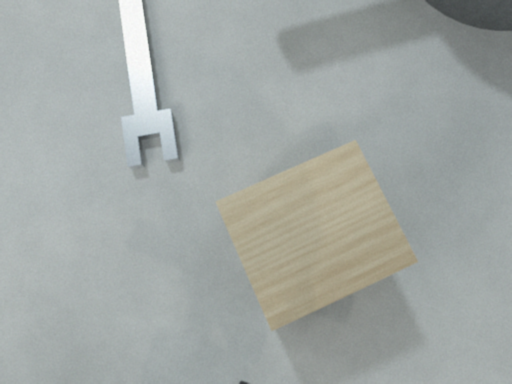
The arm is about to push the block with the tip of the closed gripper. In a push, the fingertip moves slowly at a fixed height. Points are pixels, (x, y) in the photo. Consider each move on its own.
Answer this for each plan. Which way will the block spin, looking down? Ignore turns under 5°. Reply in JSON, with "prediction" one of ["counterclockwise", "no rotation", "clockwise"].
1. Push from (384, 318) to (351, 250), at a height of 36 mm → {"prediction": "counterclockwise"}
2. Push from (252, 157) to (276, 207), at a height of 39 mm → {"prediction": "counterclockwise"}
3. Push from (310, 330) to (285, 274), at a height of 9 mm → {"prediction": "clockwise"}
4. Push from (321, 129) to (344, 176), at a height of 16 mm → {"prediction": "clockwise"}
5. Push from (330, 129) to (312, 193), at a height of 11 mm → {"prediction": "clockwise"}
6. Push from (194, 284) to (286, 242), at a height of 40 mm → {"prediction": "no rotation"}
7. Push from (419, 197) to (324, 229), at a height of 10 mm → {"prediction": "no rotation"}
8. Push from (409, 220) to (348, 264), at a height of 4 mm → {"prediction": "clockwise"}
